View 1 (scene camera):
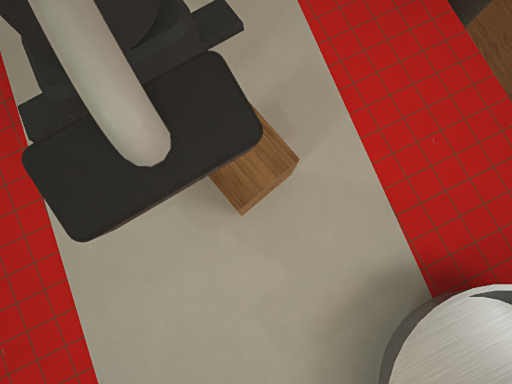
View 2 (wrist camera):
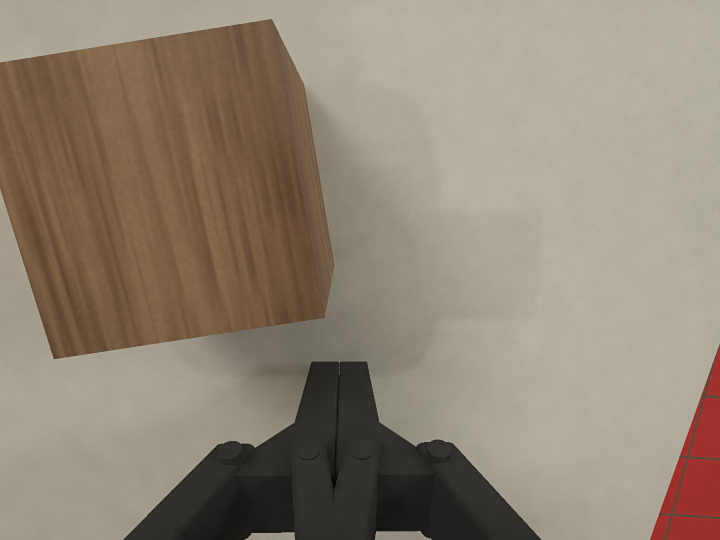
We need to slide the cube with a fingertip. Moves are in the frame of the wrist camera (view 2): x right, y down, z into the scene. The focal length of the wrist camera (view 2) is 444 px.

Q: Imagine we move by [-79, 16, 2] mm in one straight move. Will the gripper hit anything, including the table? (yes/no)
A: no
